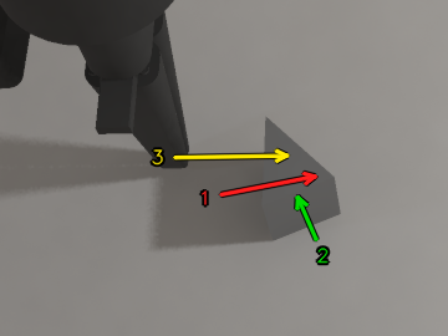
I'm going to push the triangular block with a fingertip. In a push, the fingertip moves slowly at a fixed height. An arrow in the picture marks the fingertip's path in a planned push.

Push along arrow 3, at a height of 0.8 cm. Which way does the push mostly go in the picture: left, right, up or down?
right

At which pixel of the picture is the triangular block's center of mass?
[292, 185]

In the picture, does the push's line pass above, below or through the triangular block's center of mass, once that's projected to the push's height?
Above it

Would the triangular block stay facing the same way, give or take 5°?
No.
